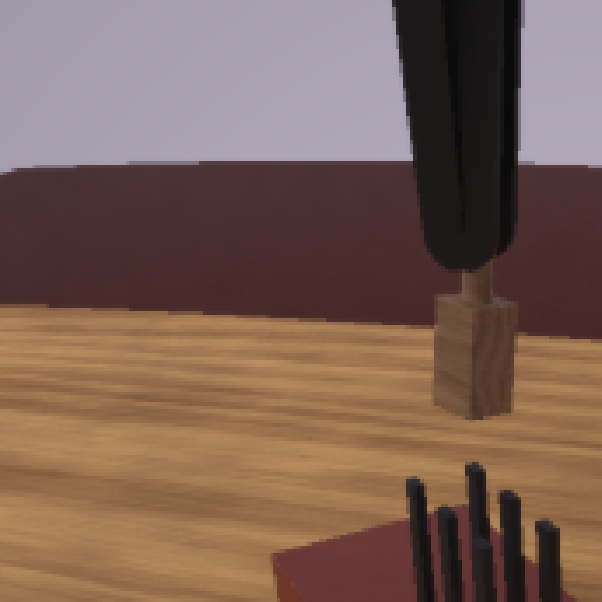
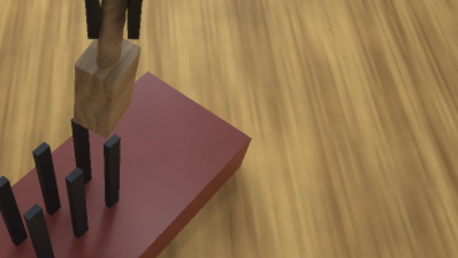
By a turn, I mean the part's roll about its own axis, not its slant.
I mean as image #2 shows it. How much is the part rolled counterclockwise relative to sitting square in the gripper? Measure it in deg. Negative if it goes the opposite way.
-29
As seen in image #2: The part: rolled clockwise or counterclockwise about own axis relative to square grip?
clockwise
